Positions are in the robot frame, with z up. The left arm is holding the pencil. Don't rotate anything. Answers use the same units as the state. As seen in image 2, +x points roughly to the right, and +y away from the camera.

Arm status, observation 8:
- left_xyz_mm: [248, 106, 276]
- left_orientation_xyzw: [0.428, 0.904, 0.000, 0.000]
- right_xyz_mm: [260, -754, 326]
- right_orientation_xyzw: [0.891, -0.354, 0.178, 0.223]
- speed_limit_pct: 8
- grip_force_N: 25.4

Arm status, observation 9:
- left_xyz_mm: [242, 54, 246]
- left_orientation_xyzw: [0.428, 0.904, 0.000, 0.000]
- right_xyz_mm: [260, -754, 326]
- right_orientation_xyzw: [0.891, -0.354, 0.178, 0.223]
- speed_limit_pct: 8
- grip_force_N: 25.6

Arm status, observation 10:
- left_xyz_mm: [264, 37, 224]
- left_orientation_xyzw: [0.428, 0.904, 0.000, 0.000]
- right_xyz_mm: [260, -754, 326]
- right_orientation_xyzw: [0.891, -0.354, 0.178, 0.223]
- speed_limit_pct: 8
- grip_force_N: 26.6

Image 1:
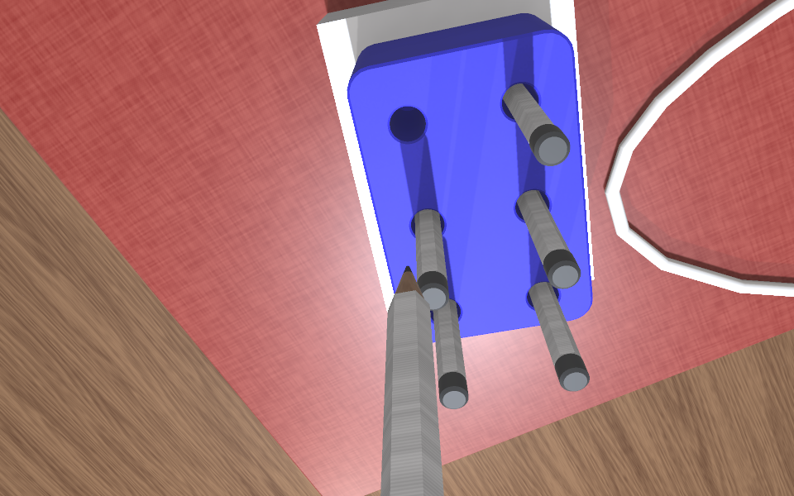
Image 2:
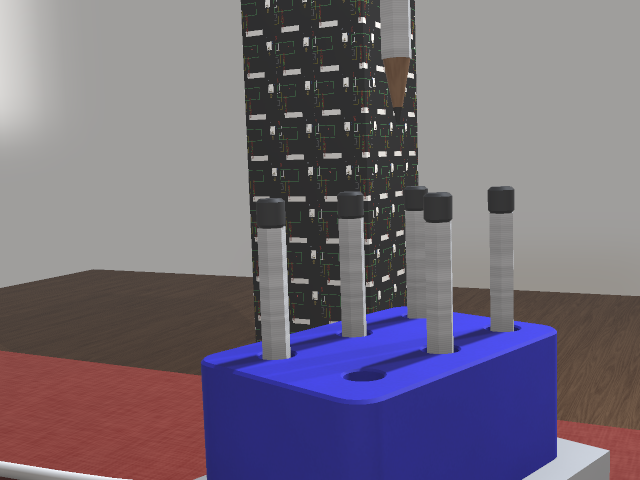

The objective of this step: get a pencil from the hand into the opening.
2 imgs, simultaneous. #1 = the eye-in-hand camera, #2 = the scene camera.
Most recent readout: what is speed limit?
8%
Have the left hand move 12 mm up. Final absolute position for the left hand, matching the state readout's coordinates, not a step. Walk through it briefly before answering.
Now at [264, 37, 224]
Move by [0, 0, 12]
x: 264 + 0 = 264
y: 37 + 0 = 37
z: 224 + 12 = 236
So: [264, 37, 236]
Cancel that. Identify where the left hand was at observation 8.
[248, 106, 276]
